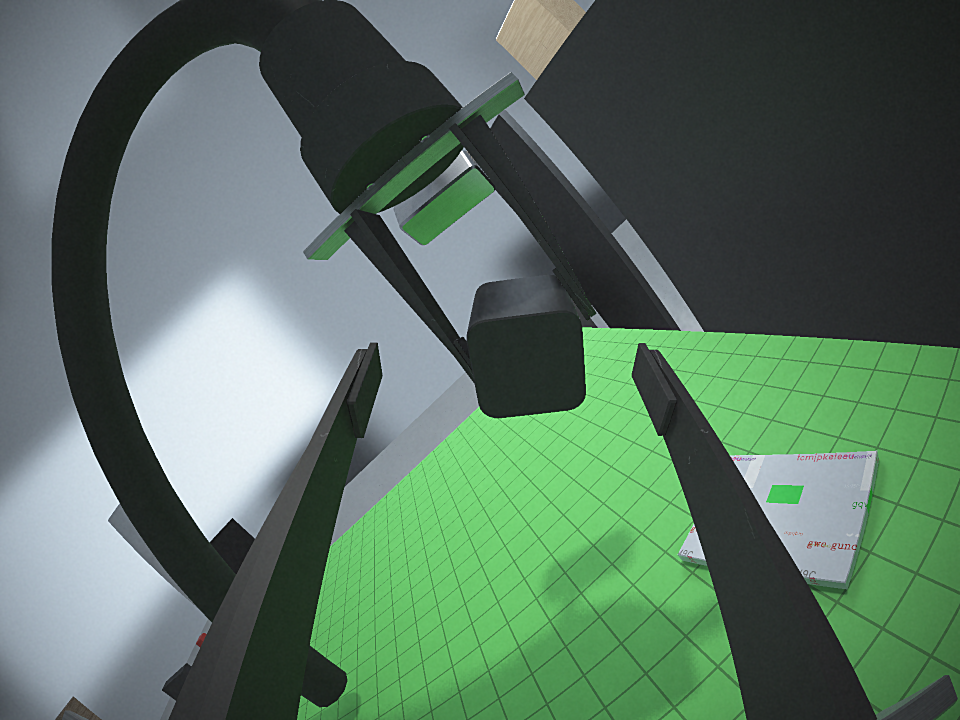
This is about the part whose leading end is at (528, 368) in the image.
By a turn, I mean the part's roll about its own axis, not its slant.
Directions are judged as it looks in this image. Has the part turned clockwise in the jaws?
yes

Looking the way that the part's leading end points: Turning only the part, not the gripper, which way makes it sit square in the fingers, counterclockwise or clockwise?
clockwise

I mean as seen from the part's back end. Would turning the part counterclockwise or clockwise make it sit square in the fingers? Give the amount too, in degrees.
clockwise, 30 deg
